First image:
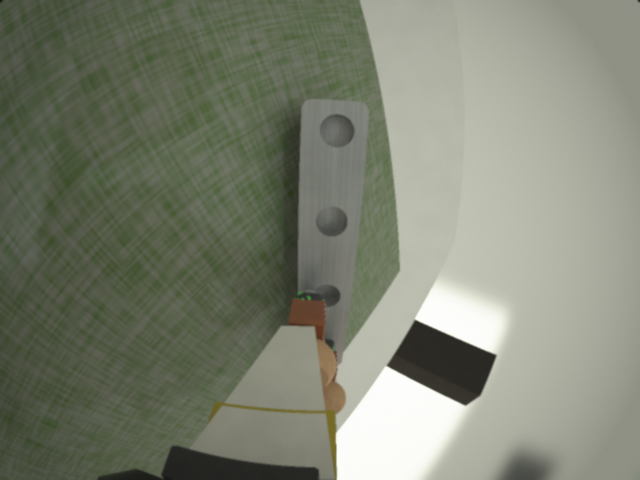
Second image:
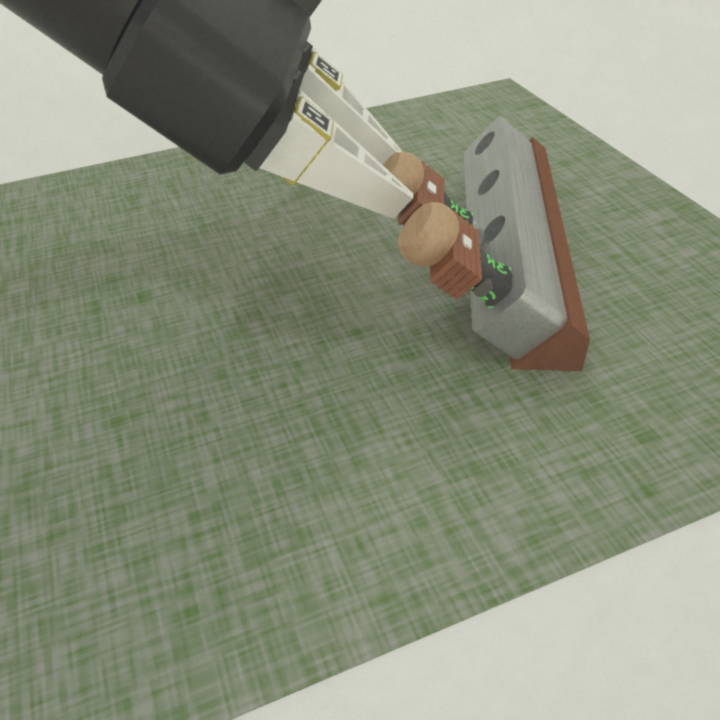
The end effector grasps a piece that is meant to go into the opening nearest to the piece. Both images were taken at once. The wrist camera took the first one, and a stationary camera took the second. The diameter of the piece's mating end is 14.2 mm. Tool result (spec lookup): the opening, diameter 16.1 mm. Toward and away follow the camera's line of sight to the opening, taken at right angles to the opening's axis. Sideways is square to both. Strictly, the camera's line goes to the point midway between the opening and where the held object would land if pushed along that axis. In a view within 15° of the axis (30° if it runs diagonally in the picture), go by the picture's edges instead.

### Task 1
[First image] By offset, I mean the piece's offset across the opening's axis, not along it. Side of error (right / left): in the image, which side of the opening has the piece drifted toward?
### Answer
Left
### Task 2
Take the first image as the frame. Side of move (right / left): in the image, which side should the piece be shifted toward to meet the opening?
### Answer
Right
